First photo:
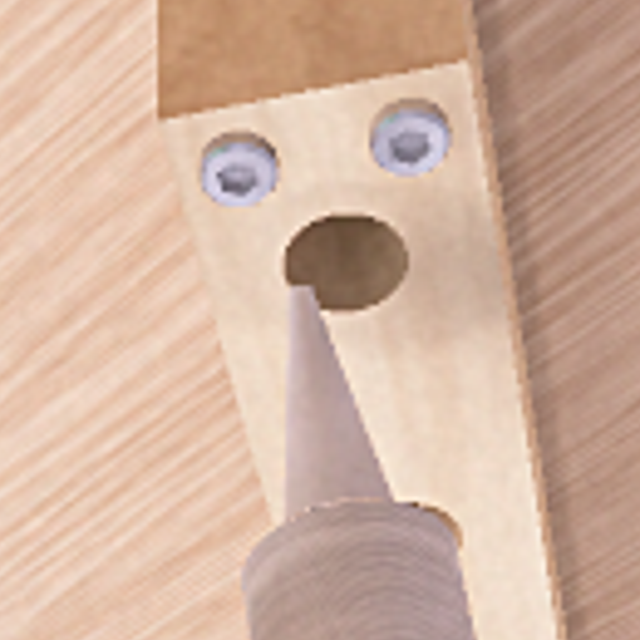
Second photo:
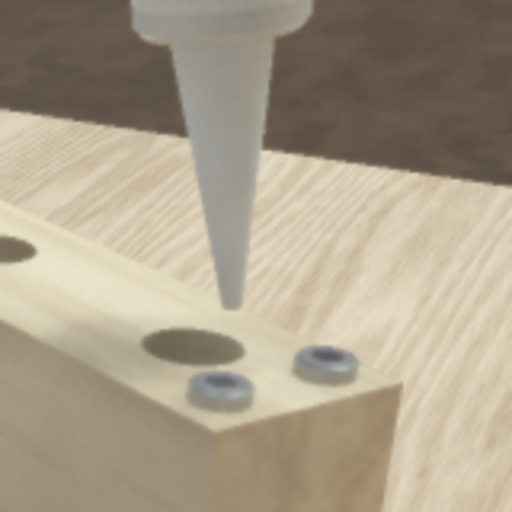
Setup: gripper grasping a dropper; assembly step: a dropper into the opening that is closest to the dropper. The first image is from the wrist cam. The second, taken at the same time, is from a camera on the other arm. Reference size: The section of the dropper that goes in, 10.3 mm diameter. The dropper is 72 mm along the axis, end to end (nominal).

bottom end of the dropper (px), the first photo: [300, 293]
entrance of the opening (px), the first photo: [345, 263]
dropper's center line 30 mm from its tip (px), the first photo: [351, 581]
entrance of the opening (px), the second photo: [193, 346]
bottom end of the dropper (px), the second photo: [232, 307]
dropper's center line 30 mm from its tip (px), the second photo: [221, 6]
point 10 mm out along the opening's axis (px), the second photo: [203, 253]
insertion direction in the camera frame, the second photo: [-0.04, 0.87, 0.49]
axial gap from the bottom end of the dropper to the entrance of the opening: 3.9 mm
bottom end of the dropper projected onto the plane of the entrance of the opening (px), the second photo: [227, 343]
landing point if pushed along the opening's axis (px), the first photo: [298, 262]
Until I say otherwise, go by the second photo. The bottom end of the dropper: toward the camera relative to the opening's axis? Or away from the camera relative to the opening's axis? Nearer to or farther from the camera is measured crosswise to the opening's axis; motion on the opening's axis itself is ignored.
away
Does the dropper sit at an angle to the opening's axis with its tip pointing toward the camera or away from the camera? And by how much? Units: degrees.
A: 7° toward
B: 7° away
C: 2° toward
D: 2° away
C
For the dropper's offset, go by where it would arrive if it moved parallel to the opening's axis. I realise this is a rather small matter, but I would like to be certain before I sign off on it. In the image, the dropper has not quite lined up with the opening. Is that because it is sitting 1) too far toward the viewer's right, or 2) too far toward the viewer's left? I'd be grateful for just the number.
1
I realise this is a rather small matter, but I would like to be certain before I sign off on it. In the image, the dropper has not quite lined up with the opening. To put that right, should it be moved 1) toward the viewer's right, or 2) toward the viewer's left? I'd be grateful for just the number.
2
